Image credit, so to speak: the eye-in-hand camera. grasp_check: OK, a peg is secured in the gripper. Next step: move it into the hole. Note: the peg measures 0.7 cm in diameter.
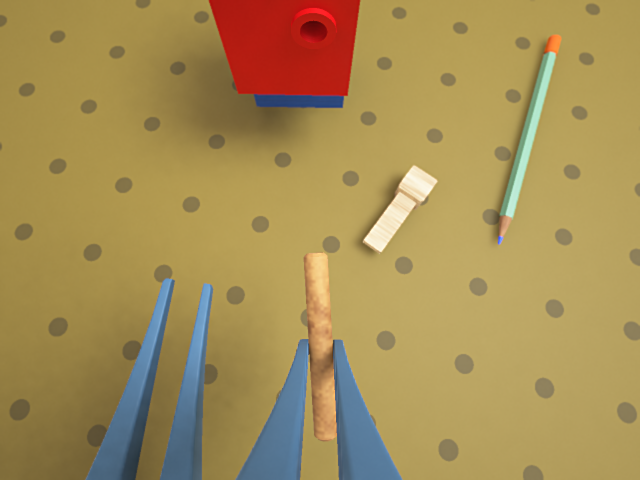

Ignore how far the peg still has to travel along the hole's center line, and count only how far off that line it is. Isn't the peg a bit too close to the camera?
No
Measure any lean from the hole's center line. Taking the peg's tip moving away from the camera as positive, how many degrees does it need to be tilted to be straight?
15°
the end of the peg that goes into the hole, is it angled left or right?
left
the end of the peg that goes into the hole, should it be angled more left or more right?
right
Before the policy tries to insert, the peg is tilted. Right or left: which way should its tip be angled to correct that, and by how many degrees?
Right, 4 degrees
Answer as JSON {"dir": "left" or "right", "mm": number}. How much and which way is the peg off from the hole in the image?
{"dir": "right", "mm": 1.8}
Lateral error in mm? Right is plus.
1.8 mm
